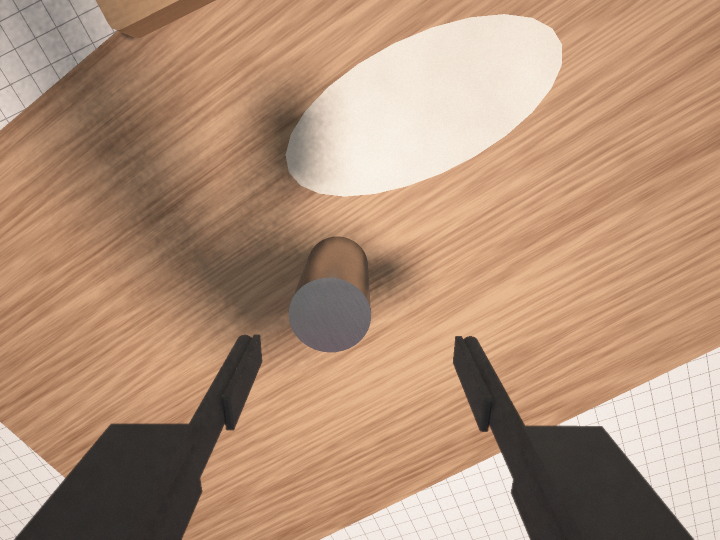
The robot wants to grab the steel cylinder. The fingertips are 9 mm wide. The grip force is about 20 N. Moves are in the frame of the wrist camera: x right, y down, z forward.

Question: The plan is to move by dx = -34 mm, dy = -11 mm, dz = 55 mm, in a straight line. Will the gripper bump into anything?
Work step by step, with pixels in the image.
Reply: Path of the gripper's tip: (357, 348) to (276, 298)
Height above the table: 108 mm to 52 mm
After 54 mm, a finger hits the steel cylinder at (359, 312).
Answer: Yes

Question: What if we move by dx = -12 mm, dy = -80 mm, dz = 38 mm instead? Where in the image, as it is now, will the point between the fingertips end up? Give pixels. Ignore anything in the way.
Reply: (326, 117)

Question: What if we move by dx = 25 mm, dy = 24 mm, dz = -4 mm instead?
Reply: (448, 438)

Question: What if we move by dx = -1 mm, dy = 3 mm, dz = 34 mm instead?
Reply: (355, 337)

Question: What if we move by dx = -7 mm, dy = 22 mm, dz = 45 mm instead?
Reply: (339, 382)
